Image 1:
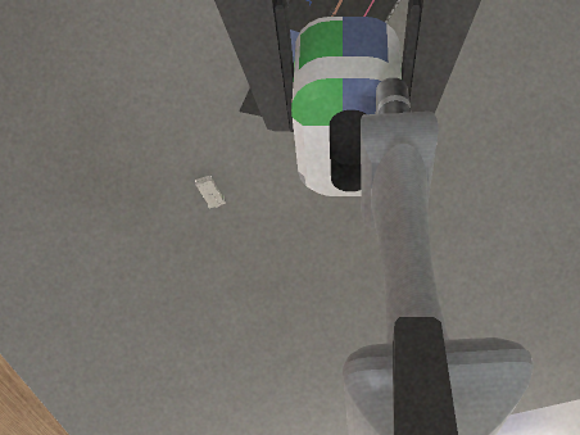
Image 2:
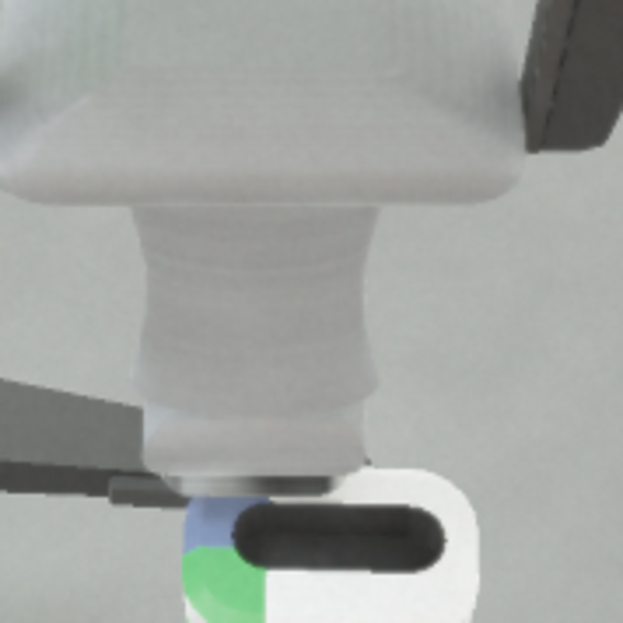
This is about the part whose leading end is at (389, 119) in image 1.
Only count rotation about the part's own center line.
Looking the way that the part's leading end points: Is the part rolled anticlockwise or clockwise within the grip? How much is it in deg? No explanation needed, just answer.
0°
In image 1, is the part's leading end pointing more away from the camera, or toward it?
away
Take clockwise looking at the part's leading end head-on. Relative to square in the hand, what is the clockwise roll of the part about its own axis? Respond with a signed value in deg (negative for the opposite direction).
0
